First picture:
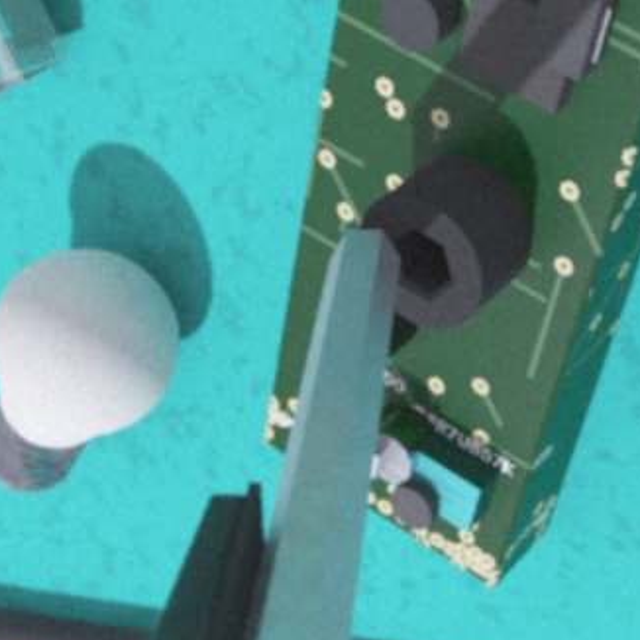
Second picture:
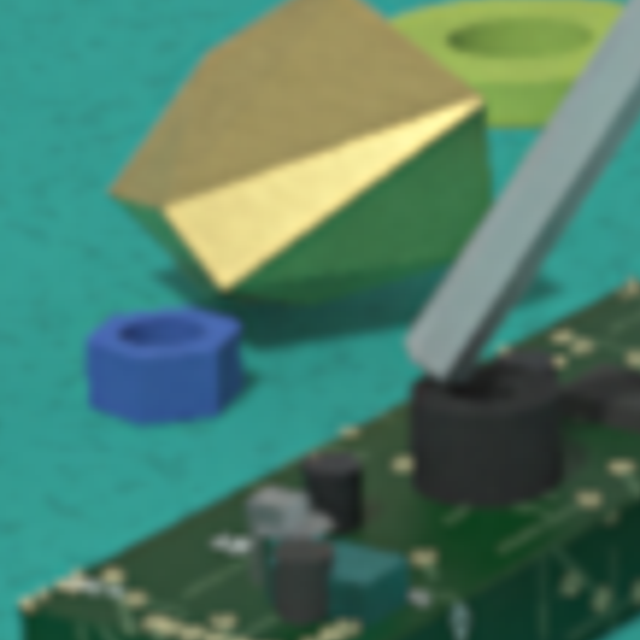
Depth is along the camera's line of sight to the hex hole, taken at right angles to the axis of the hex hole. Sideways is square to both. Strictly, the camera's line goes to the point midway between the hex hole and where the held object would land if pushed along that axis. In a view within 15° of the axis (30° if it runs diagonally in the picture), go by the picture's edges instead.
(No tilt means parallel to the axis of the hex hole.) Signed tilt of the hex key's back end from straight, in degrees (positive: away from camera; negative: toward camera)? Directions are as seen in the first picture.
-31°

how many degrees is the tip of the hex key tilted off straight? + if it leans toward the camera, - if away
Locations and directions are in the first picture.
-31°

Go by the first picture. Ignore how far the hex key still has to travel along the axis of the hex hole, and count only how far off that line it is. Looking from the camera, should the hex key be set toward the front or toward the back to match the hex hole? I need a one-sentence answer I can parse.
It should be set toward the front.

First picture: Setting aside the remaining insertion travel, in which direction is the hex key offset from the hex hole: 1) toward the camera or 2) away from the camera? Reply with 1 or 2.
2

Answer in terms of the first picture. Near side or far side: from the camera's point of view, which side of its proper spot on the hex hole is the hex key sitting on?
Far side

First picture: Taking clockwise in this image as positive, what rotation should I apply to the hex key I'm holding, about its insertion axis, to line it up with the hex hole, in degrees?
+17°

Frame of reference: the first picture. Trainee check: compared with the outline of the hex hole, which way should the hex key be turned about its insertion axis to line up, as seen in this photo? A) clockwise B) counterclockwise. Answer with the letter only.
A

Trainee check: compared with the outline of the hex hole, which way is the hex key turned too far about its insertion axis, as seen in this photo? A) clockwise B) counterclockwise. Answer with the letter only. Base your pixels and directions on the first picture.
B

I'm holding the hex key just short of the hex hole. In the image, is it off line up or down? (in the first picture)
up

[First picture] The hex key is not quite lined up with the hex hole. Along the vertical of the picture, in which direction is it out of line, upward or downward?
Upward
